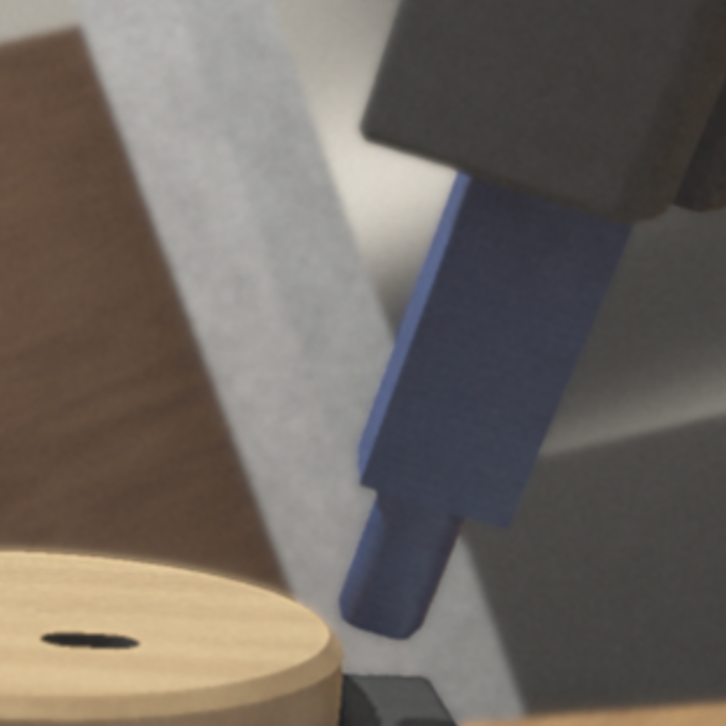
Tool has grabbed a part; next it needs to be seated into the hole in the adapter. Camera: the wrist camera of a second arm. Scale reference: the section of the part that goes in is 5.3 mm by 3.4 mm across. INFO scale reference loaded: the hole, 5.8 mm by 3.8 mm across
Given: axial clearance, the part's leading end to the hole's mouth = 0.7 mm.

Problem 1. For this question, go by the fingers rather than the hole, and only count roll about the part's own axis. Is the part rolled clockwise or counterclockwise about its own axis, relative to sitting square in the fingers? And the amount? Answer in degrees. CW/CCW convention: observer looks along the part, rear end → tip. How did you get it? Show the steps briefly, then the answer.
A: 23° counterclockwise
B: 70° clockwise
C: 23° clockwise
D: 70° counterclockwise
Across its tip, its midline runs from [340, 616] to [409, 637]
Square in the fingers, that would run from [342, 611] to [407, 641]
So it's rolled about 23° counterclockwise
Answer: A
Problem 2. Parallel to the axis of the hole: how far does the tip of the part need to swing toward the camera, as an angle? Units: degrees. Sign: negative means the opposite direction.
10
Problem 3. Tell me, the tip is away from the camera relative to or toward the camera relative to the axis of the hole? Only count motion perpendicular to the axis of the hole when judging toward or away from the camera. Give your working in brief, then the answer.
Tip at [374, 626], hole at [89, 640]
Gap along the axis ≈ 0.7 mm
Pushed straight in, it lands at [373, 638]
Its miss has a component of 22.9 px away from the camera
Scale that way ≈ 3.96 px/mm
Offset = 22.9 / 3.96 = 5.8 mm
Answer: away
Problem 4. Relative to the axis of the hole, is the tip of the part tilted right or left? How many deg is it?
left, 13°
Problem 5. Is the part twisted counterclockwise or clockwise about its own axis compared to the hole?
clockwise
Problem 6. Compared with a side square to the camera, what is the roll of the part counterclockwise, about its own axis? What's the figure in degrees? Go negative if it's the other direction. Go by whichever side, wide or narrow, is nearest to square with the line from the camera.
9
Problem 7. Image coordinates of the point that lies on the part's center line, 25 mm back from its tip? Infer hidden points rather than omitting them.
[535, 210]
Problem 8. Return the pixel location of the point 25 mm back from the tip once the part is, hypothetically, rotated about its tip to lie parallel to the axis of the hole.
[417, 190]
